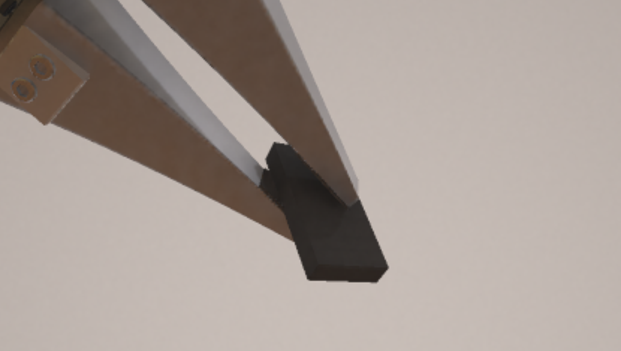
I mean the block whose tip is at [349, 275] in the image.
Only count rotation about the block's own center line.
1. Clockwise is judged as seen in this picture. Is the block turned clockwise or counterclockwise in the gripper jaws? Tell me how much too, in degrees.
counterclockwise, 25°

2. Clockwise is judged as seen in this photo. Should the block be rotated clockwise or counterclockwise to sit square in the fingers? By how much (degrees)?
clockwise, 25°

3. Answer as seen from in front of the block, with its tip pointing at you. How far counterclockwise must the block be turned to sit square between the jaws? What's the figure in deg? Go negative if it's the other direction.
-25

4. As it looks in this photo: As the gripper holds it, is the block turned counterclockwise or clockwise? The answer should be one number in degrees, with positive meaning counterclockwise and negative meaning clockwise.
+25
